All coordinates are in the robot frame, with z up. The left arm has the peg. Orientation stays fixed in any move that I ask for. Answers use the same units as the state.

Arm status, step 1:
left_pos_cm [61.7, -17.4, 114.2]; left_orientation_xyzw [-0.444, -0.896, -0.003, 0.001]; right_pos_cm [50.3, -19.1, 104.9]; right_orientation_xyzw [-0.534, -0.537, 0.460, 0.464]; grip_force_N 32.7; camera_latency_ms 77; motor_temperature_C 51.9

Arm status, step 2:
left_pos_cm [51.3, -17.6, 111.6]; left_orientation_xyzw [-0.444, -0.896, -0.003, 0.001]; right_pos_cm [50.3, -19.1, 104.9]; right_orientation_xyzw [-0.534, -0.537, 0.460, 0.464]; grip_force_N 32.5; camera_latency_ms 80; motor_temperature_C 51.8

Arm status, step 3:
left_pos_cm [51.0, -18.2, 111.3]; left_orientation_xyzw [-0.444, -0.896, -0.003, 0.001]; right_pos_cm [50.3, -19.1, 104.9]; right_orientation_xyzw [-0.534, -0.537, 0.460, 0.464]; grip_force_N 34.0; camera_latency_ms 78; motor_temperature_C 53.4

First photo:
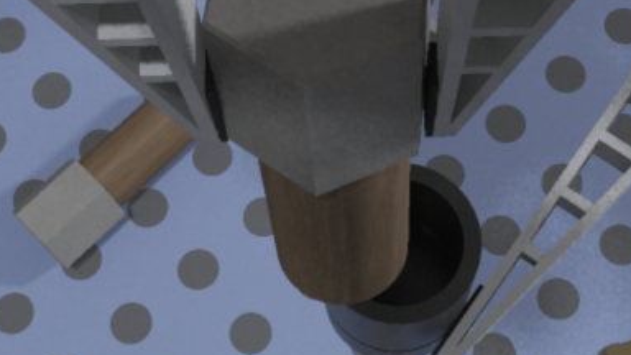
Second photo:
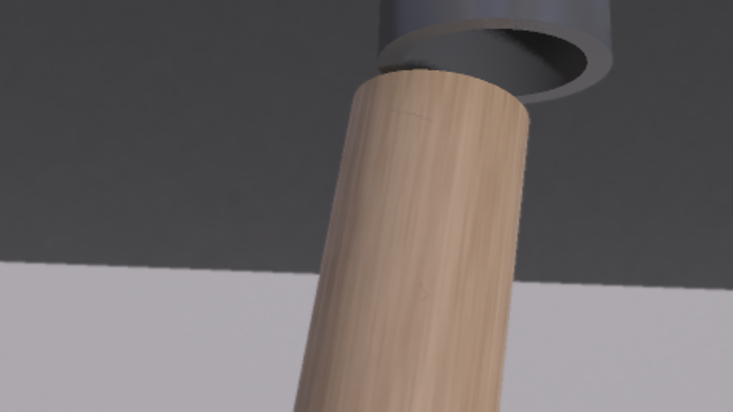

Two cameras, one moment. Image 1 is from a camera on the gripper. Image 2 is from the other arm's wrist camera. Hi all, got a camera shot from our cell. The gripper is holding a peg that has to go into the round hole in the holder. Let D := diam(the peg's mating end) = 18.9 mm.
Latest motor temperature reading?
53.4 C
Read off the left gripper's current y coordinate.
-18.2 cm
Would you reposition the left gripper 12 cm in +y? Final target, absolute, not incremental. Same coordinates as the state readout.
[51.0, -6.2, 111.3]
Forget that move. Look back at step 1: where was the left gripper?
[61.7, -17.4, 114.2]
